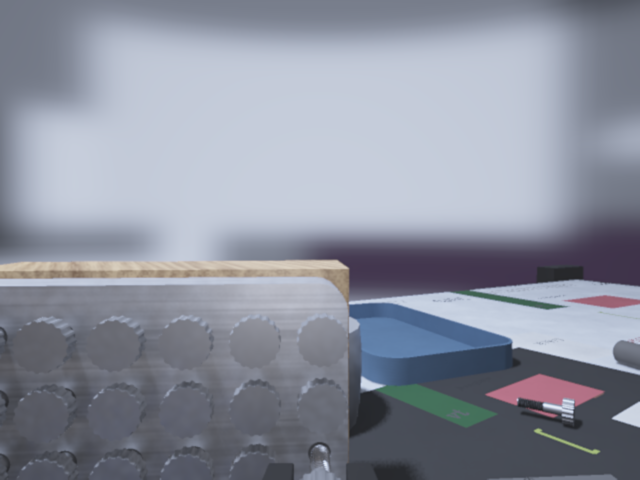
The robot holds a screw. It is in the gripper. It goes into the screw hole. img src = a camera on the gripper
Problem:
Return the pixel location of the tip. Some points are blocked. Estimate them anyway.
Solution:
x=320, y=454

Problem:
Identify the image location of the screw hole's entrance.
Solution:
x=319, y=453

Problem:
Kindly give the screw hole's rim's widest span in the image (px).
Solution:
23 px

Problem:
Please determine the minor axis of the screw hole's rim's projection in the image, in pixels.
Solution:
22 px

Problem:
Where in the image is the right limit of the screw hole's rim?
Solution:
x=330, y=451

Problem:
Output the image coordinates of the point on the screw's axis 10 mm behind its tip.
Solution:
x=320, y=471

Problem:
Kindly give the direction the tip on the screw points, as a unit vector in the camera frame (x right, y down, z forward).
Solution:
[0.00, 0.00, 1.00]

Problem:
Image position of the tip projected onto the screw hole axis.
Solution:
x=320, y=457

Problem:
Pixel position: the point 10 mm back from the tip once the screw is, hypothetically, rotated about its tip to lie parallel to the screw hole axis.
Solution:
x=322, y=472

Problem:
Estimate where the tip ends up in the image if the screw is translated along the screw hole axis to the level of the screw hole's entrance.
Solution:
x=319, y=450

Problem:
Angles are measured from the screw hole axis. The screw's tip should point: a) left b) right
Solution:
a

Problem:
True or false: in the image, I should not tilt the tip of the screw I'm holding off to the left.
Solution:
False

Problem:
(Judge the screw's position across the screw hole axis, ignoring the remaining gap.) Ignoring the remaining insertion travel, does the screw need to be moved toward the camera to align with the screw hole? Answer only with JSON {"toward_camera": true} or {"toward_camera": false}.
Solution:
{"toward_camera": false}

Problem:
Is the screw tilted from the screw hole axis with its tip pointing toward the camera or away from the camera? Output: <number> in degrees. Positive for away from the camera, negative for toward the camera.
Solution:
+3

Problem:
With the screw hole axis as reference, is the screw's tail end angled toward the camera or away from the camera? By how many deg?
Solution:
toward, 3°

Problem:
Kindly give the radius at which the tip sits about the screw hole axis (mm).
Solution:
0.8 mm
